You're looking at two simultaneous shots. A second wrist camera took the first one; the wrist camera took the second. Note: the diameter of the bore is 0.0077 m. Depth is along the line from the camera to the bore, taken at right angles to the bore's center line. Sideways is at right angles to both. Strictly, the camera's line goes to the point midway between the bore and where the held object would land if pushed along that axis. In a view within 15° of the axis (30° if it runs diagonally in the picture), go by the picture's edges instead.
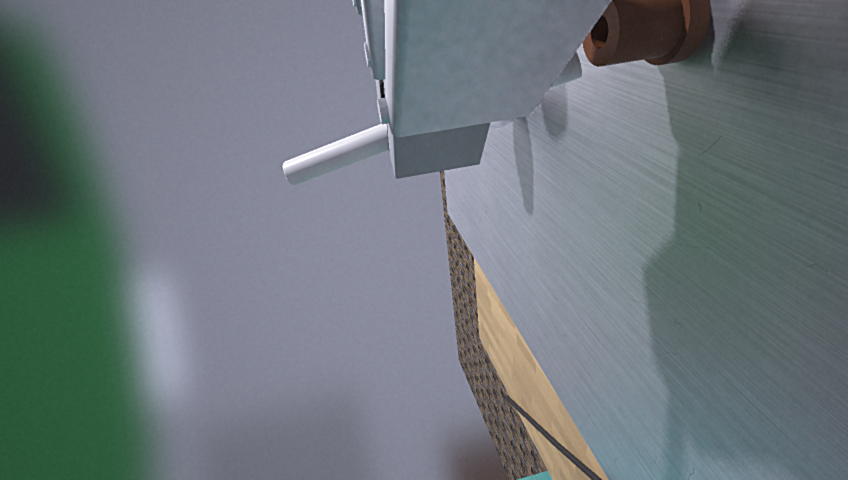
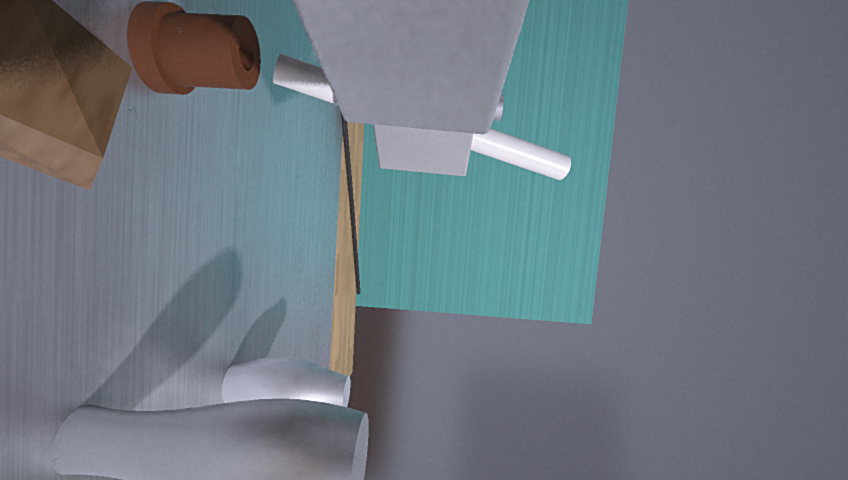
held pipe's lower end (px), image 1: (576, 63)
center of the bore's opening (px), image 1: (599, 31)
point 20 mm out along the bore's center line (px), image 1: (522, 43)
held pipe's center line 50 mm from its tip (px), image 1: (395, 133)
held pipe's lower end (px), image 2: (277, 68)
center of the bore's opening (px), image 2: (246, 53)
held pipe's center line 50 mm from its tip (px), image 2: (460, 131)
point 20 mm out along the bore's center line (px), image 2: (330, 57)
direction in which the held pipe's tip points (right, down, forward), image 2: [-0.94, -0.26, -0.23]
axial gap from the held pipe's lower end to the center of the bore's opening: 5 mm
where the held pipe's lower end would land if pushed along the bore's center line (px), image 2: (258, 67)
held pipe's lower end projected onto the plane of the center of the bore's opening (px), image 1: (594, 60)

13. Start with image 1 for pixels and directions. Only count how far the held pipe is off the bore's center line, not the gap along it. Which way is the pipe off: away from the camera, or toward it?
away

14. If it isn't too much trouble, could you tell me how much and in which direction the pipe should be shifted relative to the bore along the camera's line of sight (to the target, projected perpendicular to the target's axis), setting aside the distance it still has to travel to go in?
2 mm toward the camera

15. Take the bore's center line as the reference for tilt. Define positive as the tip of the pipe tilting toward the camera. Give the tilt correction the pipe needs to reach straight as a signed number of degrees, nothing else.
-16

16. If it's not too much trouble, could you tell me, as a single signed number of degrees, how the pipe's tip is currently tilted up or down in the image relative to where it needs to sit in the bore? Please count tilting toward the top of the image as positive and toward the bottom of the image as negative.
+13°
